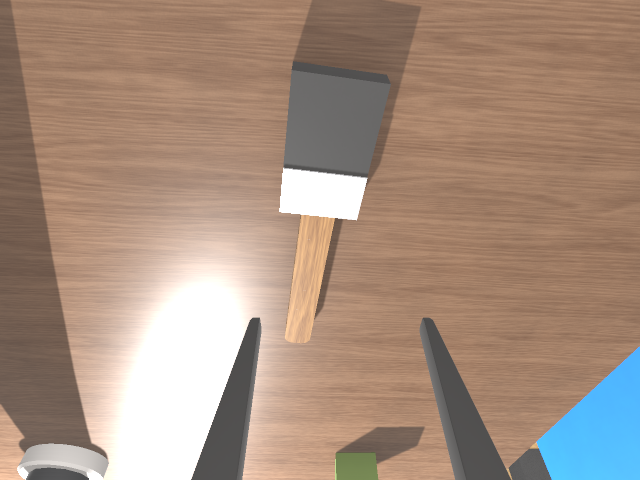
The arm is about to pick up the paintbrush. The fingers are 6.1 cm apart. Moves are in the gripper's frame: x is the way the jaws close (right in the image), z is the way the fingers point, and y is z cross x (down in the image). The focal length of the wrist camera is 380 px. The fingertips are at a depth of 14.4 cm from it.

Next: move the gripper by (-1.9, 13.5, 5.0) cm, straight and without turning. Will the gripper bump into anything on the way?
No

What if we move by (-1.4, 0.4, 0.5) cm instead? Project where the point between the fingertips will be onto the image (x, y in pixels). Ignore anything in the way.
(304, 319)

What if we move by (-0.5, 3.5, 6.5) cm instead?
(323, 266)

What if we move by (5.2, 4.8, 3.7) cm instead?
(430, 321)

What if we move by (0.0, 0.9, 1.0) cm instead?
(338, 316)

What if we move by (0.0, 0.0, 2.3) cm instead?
(338, 279)

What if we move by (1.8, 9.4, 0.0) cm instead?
(366, 428)

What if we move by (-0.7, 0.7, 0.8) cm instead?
(320, 317)
